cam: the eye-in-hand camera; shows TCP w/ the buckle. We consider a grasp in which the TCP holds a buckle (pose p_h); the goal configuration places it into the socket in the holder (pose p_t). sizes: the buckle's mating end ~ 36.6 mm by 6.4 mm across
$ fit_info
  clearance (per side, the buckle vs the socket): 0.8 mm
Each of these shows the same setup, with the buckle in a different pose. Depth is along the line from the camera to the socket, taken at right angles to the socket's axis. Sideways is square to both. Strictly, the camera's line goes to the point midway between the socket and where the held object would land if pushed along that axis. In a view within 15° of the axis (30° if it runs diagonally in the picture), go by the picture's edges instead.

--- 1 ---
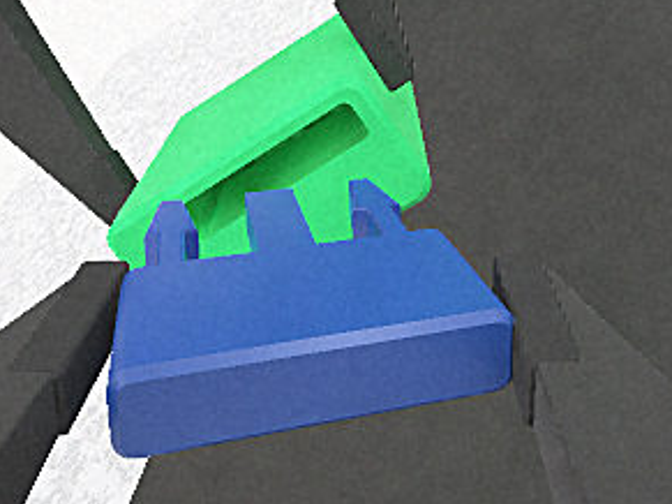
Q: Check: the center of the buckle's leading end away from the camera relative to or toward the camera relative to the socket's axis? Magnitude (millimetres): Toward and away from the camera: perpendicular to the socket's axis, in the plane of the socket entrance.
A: toward, 2.5 mm

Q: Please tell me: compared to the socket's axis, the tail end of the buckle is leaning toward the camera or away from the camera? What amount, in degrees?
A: toward, 9°

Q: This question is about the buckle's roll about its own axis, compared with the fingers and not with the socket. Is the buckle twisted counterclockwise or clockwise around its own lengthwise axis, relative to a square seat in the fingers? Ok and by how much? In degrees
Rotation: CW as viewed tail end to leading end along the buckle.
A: counterclockwise, 1°

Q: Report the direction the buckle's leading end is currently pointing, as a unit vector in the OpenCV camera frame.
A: [-0.25, -0.16, 0.95]

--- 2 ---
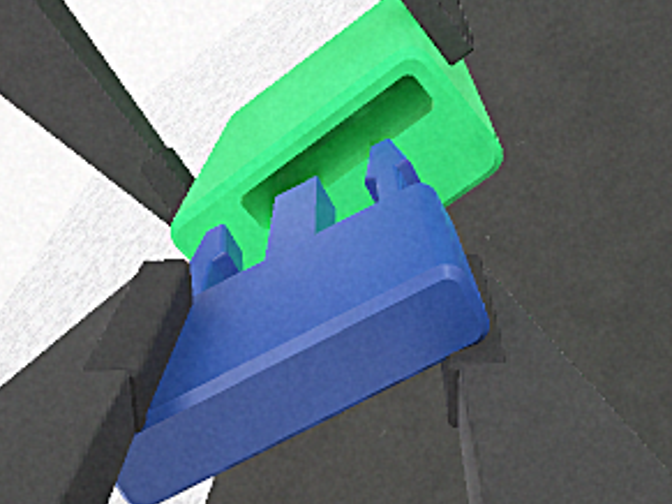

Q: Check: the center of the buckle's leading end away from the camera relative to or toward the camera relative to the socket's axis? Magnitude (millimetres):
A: away, 3.7 mm

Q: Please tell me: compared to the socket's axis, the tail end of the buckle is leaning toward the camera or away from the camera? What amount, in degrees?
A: toward, 3°

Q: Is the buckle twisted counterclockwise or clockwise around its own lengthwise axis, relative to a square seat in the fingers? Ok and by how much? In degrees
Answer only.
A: counterclockwise, 26°

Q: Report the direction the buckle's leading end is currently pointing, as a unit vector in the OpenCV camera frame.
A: [-0.07, -0.20, 0.98]

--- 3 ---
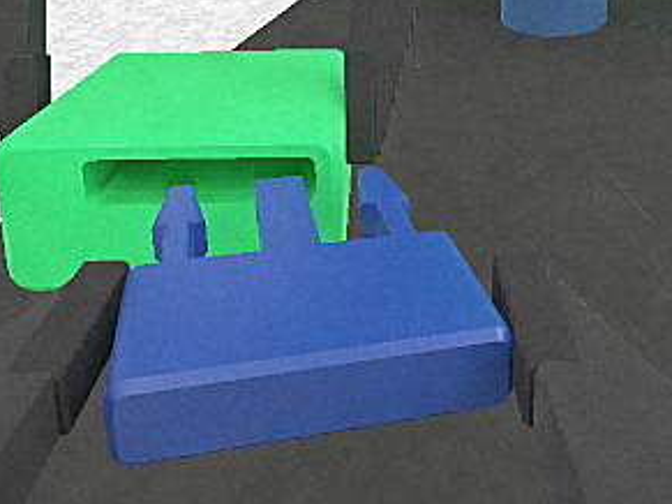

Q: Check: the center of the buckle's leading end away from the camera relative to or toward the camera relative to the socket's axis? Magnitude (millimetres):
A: toward, 5.6 mm

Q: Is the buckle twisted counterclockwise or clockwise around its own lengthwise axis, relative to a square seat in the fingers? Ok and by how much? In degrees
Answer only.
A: 0°

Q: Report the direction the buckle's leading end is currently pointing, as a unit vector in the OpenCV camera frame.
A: [-0.21, -0.24, 0.95]

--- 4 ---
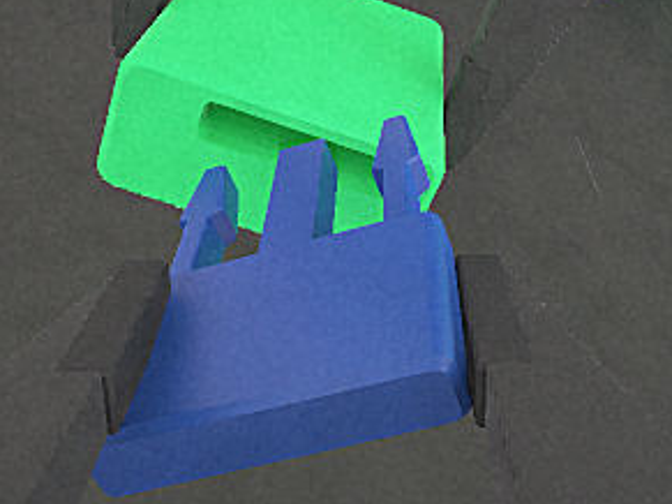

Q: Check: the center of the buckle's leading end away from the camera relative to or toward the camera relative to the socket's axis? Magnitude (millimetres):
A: toward, 5.9 mm

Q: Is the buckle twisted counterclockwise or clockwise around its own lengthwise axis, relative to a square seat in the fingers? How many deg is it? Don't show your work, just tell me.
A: counterclockwise, 17°

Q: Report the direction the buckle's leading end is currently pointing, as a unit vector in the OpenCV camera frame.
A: [0.00, -0.44, 0.90]

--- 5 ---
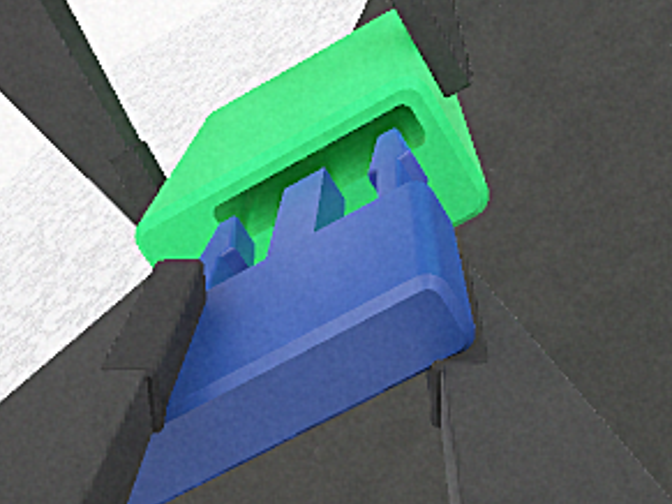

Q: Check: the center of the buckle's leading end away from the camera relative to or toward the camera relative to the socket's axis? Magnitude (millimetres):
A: 0.0 mm

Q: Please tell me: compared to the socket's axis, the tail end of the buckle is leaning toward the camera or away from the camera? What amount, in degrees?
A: 0°

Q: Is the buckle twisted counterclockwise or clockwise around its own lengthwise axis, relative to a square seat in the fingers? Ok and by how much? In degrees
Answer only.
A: counterclockwise, 29°

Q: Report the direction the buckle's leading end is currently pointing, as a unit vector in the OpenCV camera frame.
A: [-0.01, -0.25, 0.97]

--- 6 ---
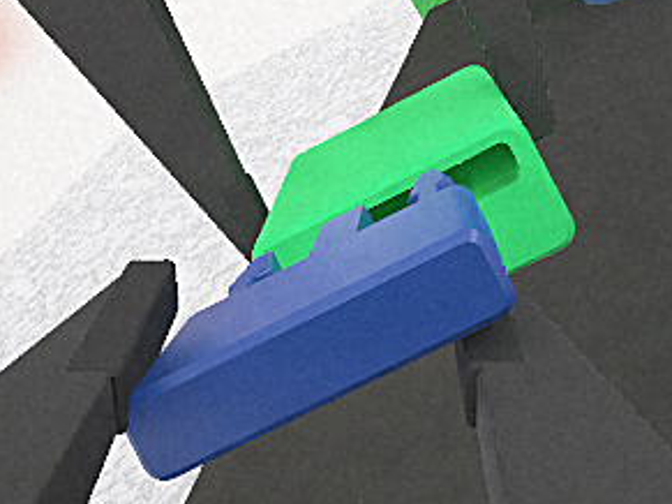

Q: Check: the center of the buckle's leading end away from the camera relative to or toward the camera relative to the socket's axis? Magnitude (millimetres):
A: toward, 3.0 mm

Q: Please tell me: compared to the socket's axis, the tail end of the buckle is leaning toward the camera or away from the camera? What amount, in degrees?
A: toward, 7°

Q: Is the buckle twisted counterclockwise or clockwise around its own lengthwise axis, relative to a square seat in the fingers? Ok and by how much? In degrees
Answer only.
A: counterclockwise, 26°

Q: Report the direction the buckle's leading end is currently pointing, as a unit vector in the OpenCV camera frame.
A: [0.04, -0.03, 1.00]

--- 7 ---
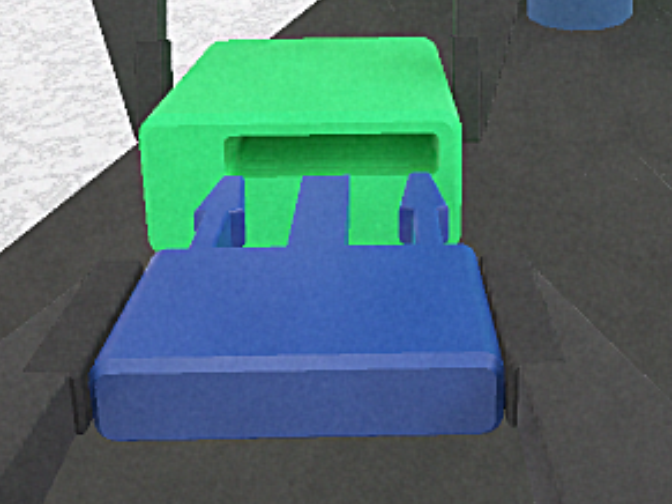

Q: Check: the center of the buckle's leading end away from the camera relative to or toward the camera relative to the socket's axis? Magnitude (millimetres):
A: 0.0 mm

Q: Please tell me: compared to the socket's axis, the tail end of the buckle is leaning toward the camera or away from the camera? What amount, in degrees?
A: 0°

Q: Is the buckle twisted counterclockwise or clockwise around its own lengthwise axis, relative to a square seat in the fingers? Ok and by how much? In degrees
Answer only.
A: 0°

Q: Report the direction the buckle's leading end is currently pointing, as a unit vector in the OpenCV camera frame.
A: [-0.01, -0.24, 0.97]

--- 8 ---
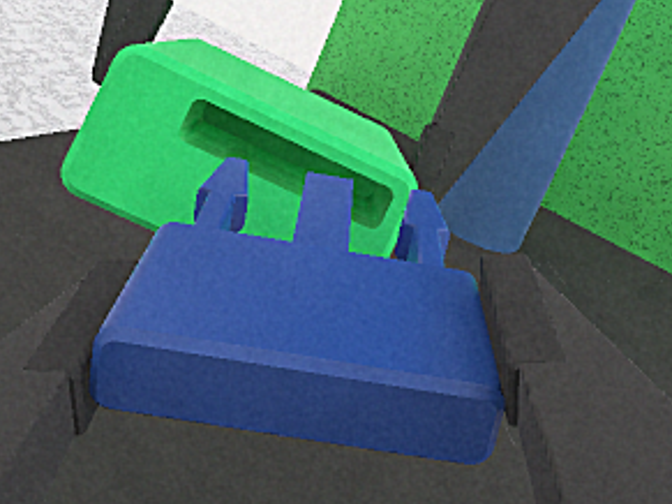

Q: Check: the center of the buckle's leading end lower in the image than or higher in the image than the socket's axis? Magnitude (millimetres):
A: lower, 2.5 mm

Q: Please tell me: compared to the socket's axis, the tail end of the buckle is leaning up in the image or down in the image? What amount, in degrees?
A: down, 12°

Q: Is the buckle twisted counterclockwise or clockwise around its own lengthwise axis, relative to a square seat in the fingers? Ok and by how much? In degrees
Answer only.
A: clockwise, 12°

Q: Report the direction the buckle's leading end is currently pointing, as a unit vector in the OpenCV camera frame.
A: [-0.01, -0.24, 0.97]
